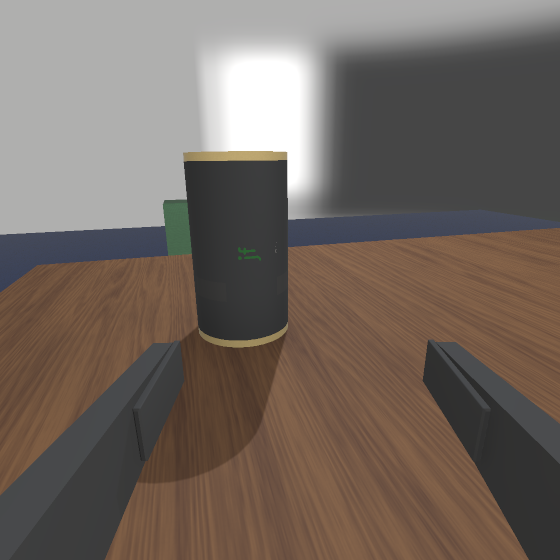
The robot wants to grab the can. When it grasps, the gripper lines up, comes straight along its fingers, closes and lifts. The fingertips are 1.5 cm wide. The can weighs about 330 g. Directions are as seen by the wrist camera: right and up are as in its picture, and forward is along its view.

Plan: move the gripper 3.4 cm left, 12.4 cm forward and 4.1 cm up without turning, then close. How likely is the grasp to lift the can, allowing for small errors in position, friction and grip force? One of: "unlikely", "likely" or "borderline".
borderline

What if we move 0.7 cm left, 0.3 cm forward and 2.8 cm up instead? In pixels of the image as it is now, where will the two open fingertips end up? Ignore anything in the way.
[164, 270] and [398, 269]

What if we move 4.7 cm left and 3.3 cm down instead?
[32, 467] and [273, 468]
